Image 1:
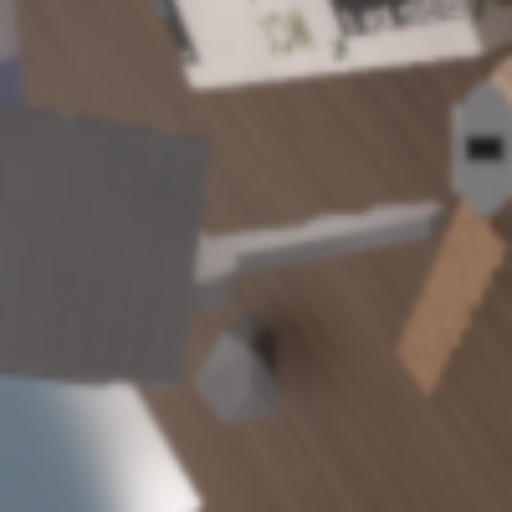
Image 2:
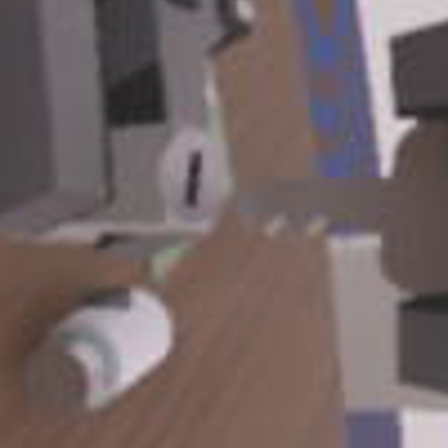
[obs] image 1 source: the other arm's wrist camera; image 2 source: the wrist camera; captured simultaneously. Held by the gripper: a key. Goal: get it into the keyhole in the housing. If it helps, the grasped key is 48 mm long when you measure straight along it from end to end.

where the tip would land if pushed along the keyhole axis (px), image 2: (221, 207)
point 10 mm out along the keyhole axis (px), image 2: (243, 176)
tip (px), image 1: (439, 213)
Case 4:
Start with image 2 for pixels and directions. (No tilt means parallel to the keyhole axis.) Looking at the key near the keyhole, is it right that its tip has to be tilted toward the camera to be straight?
No
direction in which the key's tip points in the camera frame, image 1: [0.98, -0.15, 0.13]
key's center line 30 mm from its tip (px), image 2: (427, 206)
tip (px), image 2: (240, 207)
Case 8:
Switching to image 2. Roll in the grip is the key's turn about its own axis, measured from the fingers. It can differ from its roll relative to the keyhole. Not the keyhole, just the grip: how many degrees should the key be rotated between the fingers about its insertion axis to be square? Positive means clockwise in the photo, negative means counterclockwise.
-19°
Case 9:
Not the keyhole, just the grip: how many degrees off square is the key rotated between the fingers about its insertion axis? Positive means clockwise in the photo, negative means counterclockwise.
19°
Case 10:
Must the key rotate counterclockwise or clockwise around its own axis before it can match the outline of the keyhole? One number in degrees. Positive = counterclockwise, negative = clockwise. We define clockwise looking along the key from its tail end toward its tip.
8
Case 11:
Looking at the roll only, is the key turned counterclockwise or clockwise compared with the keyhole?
clockwise
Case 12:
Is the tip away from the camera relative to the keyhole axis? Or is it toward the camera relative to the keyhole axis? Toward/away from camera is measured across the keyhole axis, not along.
away
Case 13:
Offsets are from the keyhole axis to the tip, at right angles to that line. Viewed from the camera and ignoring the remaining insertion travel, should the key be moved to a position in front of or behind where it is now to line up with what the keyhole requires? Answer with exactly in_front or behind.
in_front
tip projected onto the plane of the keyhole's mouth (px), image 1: (470, 213)
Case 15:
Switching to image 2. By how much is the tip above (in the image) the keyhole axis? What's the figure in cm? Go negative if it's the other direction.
-0.4
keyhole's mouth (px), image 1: (485, 148)
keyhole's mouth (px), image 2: (193, 178)
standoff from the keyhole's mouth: 0.4 cm
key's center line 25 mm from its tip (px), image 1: (211, 257)
